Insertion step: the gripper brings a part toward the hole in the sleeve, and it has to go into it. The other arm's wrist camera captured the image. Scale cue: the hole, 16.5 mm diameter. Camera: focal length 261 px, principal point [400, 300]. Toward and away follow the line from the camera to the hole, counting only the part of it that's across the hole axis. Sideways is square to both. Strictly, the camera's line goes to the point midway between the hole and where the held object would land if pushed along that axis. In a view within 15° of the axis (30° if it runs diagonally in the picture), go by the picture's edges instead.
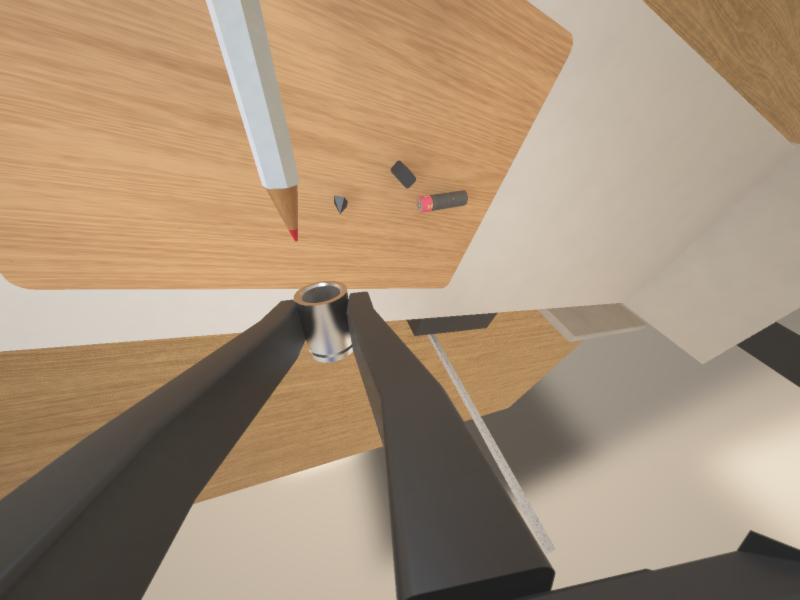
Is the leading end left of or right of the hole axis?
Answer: left

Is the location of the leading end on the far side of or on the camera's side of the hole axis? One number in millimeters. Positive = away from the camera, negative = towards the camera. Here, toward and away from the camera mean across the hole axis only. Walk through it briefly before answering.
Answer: Leading end at [296, 240], hole at [320, 292]
Gap along the axis ≈ 28.0 mm
Pushed straight in, it lands at [314, 313]
Its miss has a component of 19.0 px towards the camera
Scale that way ≈ 1.15 px/mm
Offset = 19.0 / 1.15 = 16.5 mm
Final answer: -16.5

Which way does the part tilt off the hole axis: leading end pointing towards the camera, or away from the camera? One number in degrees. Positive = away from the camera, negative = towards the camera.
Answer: 8

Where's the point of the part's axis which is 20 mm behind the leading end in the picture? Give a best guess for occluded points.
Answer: [278, 174]

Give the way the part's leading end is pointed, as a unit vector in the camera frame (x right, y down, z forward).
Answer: [0.01, 0.80, 0.60]
